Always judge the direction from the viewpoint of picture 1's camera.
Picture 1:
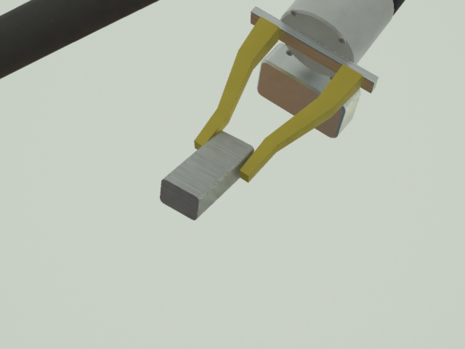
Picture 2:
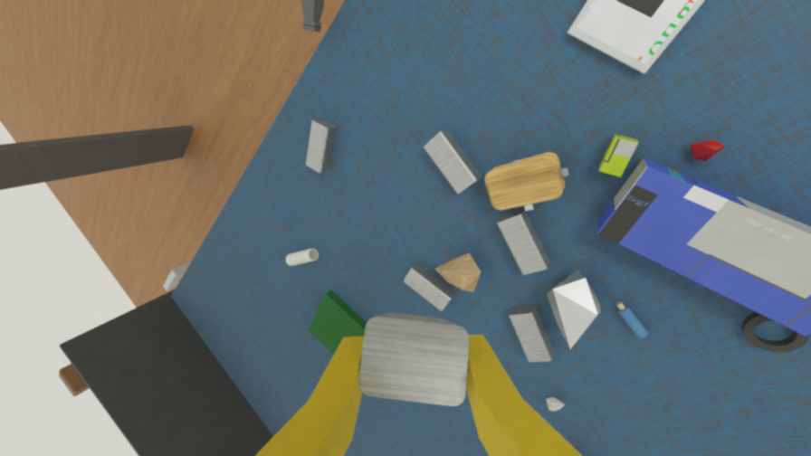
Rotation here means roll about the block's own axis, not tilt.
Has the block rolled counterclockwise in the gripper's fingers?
yes

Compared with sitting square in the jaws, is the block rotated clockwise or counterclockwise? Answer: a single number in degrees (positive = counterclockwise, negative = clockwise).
7.2
